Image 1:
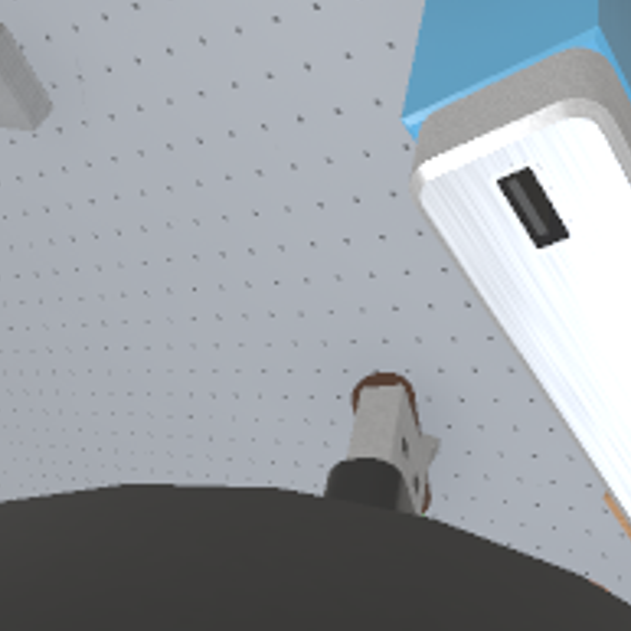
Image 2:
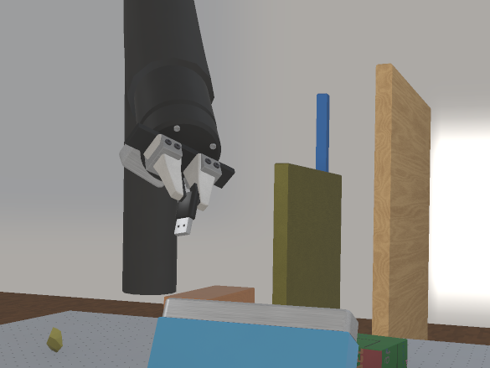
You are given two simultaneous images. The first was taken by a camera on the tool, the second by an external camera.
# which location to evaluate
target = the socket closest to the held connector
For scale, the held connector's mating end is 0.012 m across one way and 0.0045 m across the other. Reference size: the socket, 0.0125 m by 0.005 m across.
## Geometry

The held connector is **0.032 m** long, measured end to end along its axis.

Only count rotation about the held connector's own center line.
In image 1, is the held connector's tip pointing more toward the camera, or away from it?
away
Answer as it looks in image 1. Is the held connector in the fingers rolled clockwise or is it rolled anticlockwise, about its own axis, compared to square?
anticlockwise
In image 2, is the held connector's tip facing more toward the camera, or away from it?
toward
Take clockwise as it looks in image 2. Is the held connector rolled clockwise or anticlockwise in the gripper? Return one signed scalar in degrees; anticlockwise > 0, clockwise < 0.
-16
